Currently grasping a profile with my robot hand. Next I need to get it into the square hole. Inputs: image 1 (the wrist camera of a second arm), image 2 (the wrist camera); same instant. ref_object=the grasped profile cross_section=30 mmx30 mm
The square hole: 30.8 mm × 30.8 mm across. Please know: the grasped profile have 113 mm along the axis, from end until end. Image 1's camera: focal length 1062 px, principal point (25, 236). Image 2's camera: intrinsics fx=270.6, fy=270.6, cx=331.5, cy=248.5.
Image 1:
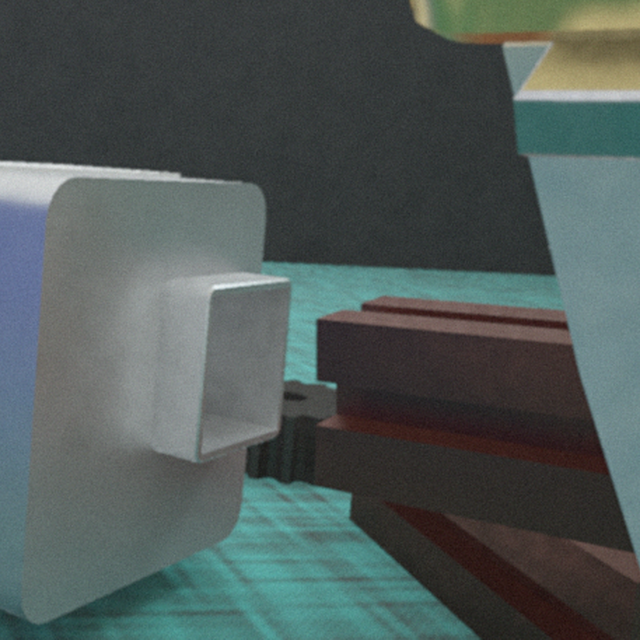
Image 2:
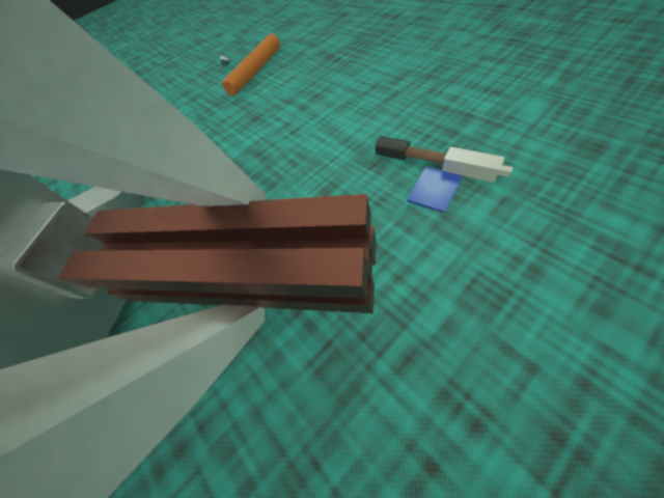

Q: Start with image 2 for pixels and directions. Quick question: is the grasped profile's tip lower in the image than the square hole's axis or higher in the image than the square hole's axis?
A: Lower
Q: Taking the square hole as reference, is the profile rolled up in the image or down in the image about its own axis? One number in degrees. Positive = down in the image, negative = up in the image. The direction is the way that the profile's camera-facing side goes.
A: +4
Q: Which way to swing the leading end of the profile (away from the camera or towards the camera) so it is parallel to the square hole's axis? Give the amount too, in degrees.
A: 3 degrees towards
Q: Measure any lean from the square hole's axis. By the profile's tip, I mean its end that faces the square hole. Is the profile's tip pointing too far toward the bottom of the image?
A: Yes
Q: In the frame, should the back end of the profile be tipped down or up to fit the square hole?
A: down
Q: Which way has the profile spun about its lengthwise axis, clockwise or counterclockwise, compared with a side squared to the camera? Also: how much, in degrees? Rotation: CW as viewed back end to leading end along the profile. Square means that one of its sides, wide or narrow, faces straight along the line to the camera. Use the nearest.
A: 25 degrees clockwise
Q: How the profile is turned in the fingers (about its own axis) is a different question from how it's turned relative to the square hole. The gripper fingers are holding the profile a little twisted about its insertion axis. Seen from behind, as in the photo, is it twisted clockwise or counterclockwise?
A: Clockwise
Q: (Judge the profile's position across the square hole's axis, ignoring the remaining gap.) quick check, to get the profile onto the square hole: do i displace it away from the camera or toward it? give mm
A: away from the camera, 2.1 mm
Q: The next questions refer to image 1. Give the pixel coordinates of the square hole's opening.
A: (247, 366)
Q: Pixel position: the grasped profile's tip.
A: (351, 386)
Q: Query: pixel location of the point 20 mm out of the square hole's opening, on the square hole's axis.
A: (341, 385)
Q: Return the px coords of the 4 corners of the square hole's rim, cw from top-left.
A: (213, 296), (289, 287), (276, 429), (201, 454)
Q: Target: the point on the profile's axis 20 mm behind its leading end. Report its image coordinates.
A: (462, 401)
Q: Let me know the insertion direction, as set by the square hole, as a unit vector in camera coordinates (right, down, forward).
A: [-0.76, -0.10, 0.65]
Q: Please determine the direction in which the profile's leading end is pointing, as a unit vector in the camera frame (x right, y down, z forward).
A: [-0.76, -0.04, 0.65]
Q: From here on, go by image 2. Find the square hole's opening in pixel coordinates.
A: (79, 252)
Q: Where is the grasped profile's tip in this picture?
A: (114, 258)
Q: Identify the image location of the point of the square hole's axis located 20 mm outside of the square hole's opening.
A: (113, 253)
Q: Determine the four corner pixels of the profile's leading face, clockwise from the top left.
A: (97, 210), (154, 243), (129, 301), (58, 278)
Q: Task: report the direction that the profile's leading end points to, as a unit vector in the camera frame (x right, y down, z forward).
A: [-0.97, 0.01, 0.26]
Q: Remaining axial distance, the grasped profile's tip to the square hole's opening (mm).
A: 23.2 mm
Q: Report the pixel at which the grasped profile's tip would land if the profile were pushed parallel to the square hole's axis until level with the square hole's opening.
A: (73, 256)
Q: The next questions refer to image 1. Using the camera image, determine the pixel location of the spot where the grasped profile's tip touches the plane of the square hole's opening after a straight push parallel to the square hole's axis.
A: (240, 364)
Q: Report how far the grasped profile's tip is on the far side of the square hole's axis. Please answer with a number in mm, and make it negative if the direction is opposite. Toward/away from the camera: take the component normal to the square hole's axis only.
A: -2.9
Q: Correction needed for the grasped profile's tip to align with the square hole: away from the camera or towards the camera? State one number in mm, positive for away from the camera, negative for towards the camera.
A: +2.9
